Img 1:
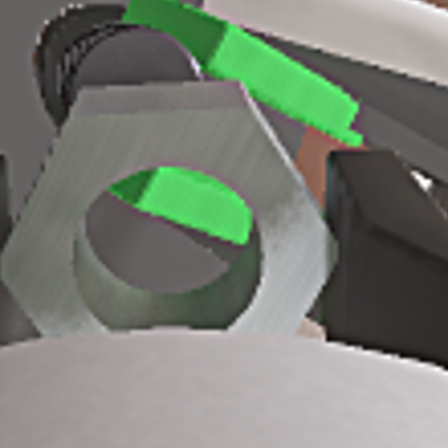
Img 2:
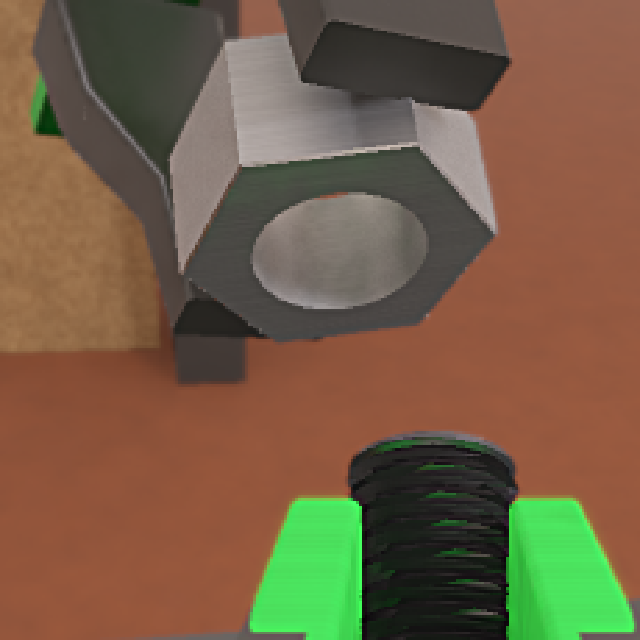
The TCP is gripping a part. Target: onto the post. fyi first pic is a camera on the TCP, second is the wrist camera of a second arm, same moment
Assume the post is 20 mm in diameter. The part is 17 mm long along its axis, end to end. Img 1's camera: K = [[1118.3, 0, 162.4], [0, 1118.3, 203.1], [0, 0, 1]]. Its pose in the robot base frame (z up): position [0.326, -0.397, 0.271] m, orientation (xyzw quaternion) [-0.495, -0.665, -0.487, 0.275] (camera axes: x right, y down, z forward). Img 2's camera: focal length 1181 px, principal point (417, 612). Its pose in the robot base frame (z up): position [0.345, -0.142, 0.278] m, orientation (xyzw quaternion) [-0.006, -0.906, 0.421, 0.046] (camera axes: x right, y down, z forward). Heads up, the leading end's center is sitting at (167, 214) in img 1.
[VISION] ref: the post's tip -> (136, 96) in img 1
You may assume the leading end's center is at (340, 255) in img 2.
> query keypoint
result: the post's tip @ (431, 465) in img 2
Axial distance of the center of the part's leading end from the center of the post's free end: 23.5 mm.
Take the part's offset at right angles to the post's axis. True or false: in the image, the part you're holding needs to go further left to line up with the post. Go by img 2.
False
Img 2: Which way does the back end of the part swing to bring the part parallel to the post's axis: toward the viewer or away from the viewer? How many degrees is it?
Toward, 4.3°
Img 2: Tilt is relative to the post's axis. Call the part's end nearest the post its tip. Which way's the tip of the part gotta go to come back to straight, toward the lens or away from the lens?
Away
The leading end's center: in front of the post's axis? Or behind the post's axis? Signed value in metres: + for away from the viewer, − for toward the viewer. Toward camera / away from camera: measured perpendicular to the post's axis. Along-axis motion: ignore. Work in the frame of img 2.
-0.0062
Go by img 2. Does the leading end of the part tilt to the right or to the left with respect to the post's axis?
Right
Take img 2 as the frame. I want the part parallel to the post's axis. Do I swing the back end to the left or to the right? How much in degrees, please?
Right, 8.5°
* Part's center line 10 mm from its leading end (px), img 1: (167, 240)
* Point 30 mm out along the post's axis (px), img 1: (165, 118)
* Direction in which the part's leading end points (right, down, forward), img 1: [0.00, -0.27, 0.96]
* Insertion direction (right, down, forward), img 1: [-0.13, -0.17, 0.98]
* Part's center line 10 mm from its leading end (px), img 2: (329, 186)
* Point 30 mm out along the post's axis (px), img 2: (431, 239)
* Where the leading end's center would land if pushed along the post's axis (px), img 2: (336, 441)
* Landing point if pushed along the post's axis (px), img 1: (145, 184)
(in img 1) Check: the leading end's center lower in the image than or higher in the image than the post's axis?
Lower
